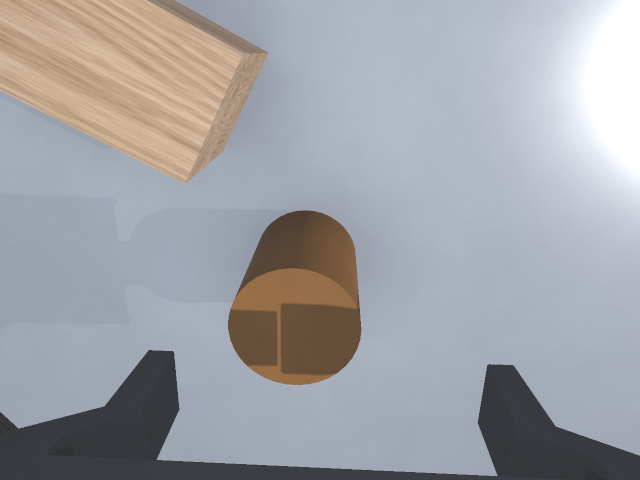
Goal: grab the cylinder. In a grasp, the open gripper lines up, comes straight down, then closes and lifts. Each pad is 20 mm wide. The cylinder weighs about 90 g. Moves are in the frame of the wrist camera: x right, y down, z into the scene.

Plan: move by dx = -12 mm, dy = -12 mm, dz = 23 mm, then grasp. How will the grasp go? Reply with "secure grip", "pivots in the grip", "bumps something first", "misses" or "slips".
misses

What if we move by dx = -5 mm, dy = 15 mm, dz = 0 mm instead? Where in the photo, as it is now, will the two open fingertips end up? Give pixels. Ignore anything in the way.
(158, 434) and (463, 448)

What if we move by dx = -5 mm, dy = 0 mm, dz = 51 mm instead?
(202, 344) and (426, 353)

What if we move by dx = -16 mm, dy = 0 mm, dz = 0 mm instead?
(121, 381) and (425, 394)

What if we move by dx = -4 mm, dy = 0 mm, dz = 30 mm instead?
(189, 357) and (442, 367)
